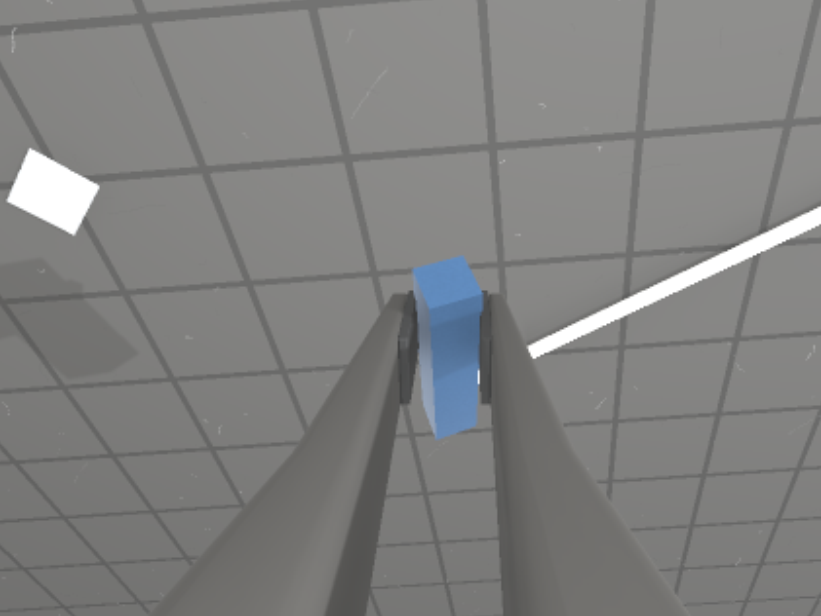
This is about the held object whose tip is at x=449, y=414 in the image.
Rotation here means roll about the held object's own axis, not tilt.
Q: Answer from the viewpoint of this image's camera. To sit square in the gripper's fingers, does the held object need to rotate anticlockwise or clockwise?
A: Clockwise

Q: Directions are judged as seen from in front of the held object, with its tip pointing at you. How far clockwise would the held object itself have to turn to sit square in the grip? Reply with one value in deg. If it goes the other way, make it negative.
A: -21

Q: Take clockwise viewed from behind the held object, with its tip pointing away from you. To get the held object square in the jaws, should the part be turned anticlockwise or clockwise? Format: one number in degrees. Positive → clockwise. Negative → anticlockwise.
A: 21

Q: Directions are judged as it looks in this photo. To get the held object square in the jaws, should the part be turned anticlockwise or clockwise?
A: Clockwise
